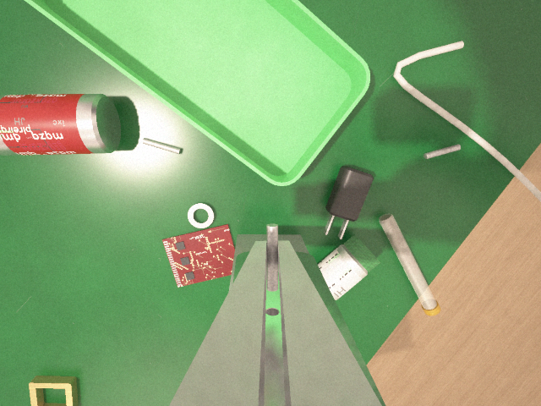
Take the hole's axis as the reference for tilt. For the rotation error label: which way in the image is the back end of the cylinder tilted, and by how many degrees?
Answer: Left, 2°
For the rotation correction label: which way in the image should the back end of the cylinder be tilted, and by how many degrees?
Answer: Right, 2°
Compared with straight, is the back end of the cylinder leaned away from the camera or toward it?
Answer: Away from the camera
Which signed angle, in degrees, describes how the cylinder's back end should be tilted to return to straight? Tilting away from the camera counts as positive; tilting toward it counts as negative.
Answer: -3°
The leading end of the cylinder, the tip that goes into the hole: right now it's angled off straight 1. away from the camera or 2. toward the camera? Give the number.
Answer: 2
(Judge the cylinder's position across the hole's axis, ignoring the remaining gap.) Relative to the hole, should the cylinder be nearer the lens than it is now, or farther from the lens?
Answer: Nearer
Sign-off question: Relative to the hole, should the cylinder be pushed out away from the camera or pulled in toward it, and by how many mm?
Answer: In toward the camera, 1.4 mm
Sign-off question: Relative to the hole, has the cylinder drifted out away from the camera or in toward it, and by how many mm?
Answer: Out away from the camera, 1.4 mm
